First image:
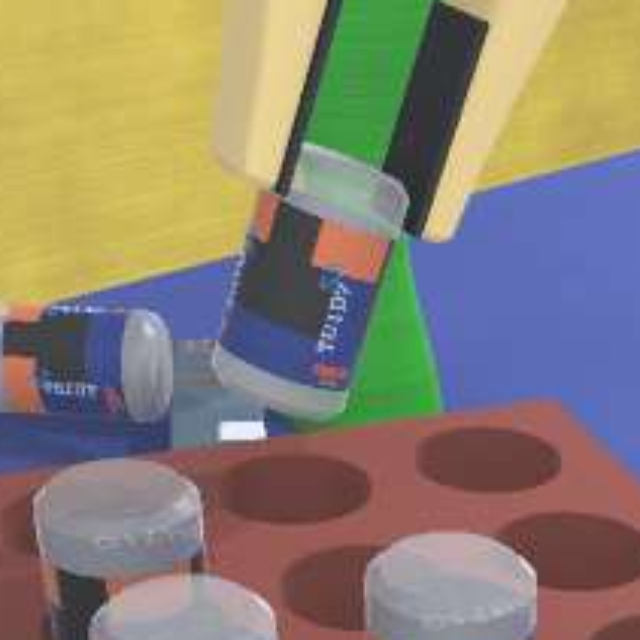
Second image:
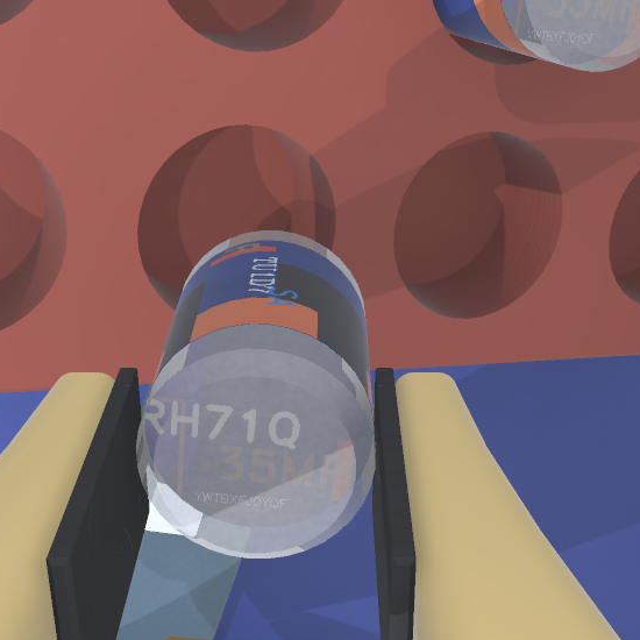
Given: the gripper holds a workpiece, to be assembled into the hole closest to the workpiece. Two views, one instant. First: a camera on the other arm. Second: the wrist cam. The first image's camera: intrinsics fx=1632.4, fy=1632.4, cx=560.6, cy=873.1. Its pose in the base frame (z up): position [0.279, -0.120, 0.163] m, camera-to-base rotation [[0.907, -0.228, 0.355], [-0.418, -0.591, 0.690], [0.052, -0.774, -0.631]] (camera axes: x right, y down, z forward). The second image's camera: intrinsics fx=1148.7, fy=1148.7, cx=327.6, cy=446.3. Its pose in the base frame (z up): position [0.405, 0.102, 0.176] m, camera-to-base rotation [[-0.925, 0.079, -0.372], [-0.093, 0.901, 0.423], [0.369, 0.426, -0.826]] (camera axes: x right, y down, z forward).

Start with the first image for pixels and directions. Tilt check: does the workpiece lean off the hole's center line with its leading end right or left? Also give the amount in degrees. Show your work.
Leading end at (275, 396)
30 mm back along its center line: (325, 226)
If it were straight, that would be at (264, 222)
The difference has a component of 61.0 px right
At about 6.05 px/mm, that's 61.0 / 6.05 = 10.1 mm
Its tail end leans asin(10.1 / 30) = 20° that way, so its leading end points left
Answer: left, 20°
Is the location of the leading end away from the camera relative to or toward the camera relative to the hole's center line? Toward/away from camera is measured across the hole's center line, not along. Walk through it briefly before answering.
The first image: leading end at (275, 396), hole at (293, 487)
The second image: leading end at (272, 314), hole at (239, 230)
Let g be the gap along the axis, d the offset away from the first image's camera, and s the offset to the right in the first image
s ≈ -2.4 mm
In the first image it looks 15.8 mm out along the axis: 0.9 g + 0.44 d = 15.8
In the second image it looks 5.4 mm across the axis (down is positive): 0.92 d + 0.4 s = 5.4
Solving: g = 14.2 mm, d = 6.9 mm
Answer: away
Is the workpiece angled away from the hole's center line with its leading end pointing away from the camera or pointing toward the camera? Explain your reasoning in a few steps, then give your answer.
If it were straight, the workpiece would be seen about 67° from end-on
It's seen about 77° from end-on
Its tail end leans 77 - 67 = 10° away from the camera, so its leading end points toward the camera
Answer: toward
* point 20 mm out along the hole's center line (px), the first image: (287, 380)
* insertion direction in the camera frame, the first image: [-0.05, 0.77, 0.63]
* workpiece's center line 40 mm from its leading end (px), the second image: (255, 464)
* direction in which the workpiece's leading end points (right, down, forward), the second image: [0.00, -0.47, 0.88]
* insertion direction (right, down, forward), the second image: [-0.37, -0.43, 0.83]
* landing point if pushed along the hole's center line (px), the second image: (239, 281)
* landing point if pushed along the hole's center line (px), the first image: (279, 470)
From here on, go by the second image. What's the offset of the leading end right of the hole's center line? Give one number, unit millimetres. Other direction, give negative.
-0.3
